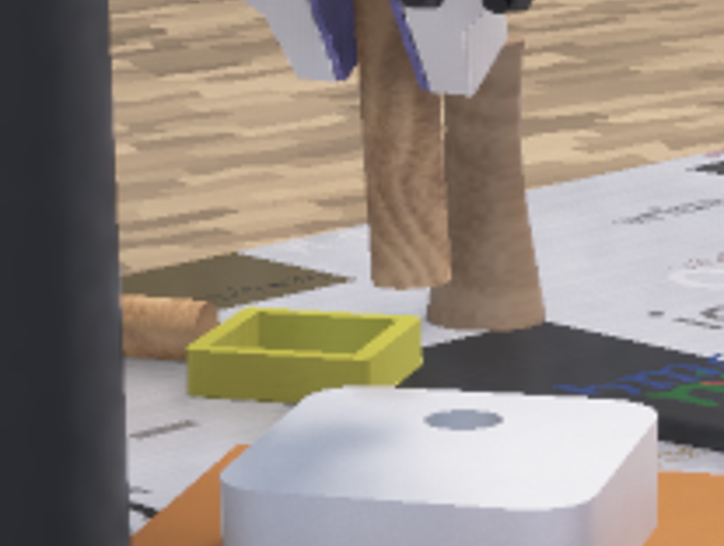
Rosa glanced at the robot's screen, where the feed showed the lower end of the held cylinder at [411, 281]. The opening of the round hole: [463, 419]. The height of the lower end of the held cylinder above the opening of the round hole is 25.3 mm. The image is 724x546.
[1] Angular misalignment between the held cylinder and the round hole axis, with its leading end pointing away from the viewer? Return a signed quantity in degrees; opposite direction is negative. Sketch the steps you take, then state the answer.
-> If it were straight, the held cylinder would be seen about 77° from end-on
It's seen about 78° from end-on
Its back end leans 78 - 77 = 1° away from the viewer, so its leading end points toward the viewer
Answer: -1

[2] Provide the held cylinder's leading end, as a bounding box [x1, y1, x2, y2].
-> [372, 273, 450, 289]

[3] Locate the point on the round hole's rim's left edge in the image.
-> [423, 420]

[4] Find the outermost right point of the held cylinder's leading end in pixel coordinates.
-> [451, 279]

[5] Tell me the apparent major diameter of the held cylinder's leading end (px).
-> 79 px

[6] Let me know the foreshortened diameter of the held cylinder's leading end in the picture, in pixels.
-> 16 px

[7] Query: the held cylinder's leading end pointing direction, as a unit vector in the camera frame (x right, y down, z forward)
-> [0.09, 0.98, 0.17]

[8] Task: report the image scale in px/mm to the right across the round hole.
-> 5.9

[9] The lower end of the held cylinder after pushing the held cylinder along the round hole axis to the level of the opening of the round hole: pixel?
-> [414, 425]
